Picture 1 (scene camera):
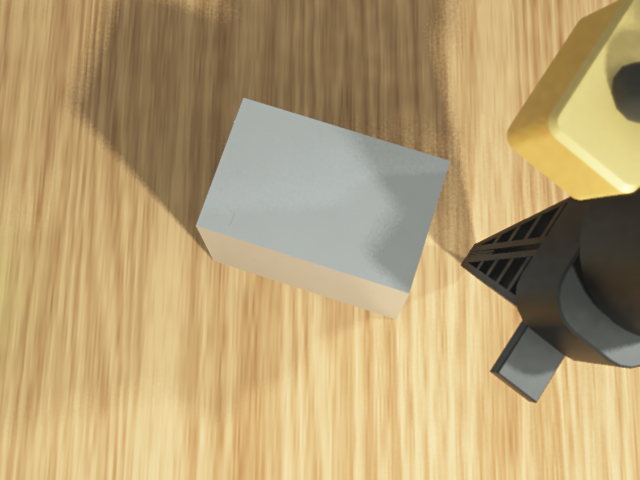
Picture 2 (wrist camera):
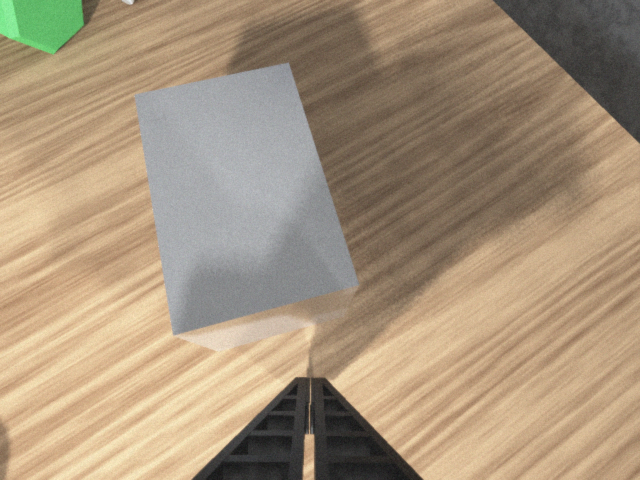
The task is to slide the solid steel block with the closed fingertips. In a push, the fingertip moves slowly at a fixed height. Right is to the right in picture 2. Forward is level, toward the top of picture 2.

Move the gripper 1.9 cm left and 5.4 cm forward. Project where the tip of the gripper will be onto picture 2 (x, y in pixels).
[265, 254]

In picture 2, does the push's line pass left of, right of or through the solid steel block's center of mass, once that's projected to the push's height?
Through it

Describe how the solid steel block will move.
It slides along with almost no turn.
